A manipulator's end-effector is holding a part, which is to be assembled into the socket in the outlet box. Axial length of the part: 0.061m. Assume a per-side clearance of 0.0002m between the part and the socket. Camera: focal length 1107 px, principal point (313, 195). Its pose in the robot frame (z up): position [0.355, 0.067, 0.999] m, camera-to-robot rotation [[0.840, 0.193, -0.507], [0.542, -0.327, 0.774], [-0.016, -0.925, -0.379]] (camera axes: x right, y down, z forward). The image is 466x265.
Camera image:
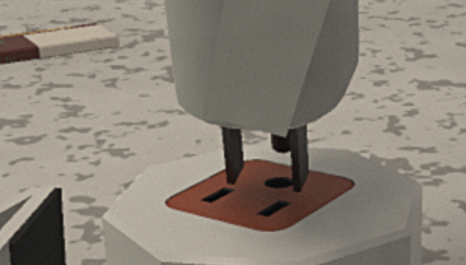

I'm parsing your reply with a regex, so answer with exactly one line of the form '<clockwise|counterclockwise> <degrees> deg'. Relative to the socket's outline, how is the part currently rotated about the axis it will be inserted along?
counterclockwise 18 deg
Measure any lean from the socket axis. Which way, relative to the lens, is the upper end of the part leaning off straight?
Toward the lens
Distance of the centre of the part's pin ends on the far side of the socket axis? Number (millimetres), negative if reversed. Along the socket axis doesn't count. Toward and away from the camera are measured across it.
5
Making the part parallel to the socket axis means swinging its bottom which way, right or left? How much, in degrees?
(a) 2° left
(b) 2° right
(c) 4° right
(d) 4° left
a
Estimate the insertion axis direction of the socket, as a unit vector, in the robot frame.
[0.00, 0.00, -1.00]
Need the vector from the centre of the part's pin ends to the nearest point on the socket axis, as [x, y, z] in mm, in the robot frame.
[0.3, -5.3, 0.0]
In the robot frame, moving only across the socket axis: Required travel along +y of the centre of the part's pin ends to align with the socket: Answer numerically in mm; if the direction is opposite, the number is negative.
-5
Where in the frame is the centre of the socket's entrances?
(261, 192)
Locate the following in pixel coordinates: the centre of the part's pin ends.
(275, 164)
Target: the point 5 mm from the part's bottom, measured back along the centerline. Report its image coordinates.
(274, 142)
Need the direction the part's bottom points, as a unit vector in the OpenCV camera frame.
[0.04, 0.81, 0.58]
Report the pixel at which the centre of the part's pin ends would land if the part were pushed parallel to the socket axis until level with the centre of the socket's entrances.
(276, 183)
